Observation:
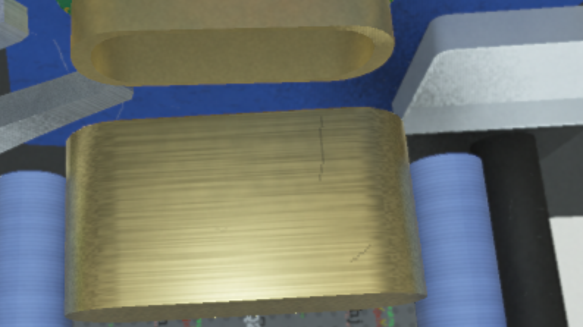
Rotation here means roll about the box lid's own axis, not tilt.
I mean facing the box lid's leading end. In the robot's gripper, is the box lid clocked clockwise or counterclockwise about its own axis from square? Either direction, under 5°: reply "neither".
neither
